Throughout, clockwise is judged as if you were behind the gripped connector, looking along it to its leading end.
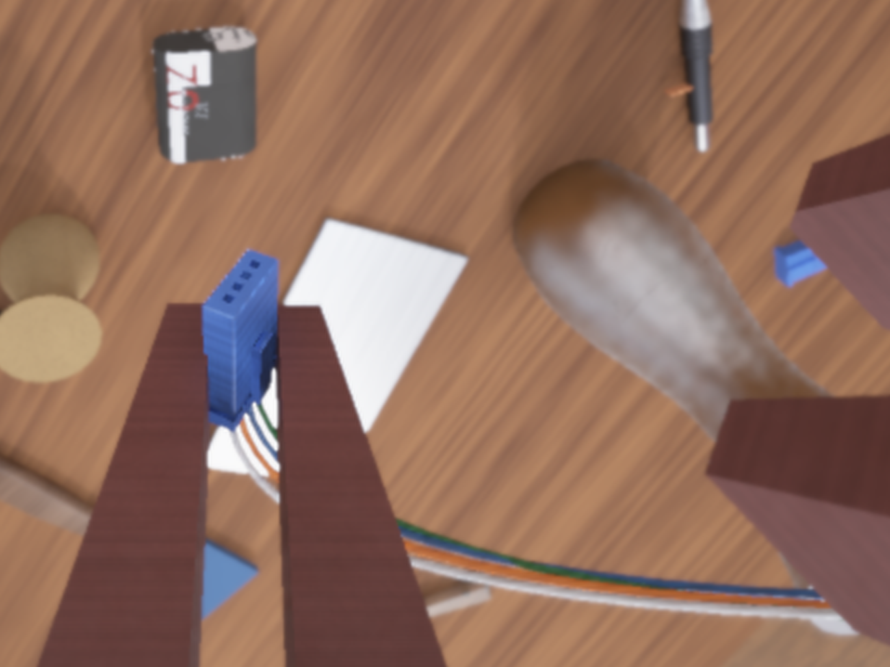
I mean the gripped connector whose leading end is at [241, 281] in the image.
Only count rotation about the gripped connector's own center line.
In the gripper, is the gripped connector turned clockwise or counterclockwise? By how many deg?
counterclockwise, 28°

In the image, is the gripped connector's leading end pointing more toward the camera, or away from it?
toward
